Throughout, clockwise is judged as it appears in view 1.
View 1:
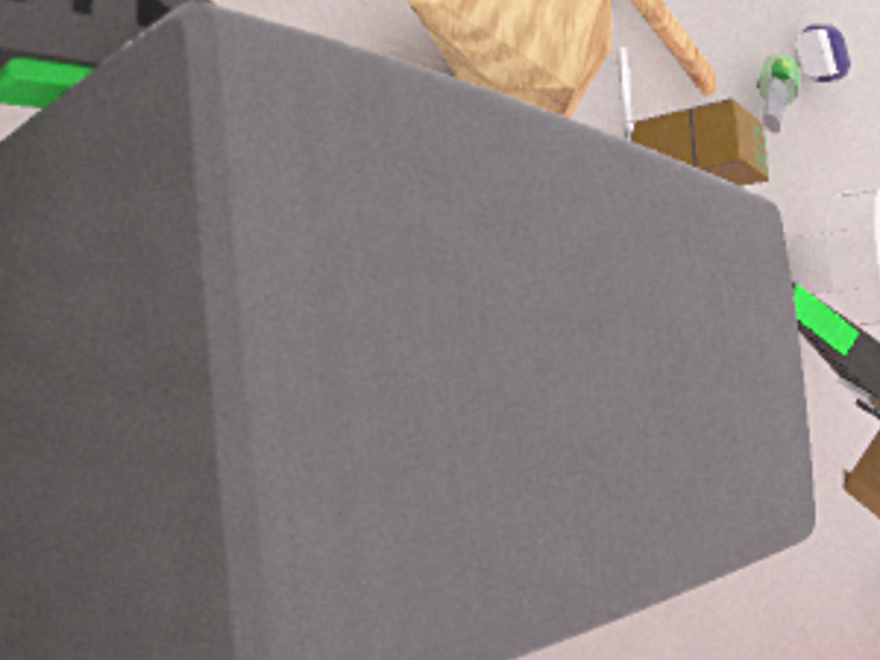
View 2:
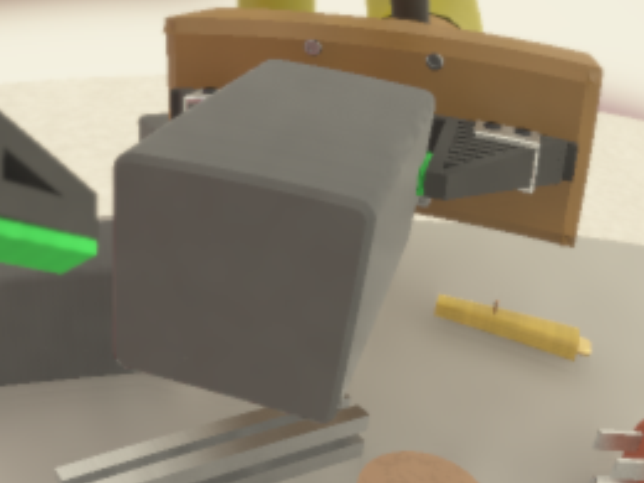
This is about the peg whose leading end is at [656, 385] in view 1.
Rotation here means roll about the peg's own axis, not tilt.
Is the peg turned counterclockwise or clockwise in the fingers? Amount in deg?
6° counterclockwise

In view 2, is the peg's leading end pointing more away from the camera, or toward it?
toward

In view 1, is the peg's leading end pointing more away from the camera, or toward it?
away
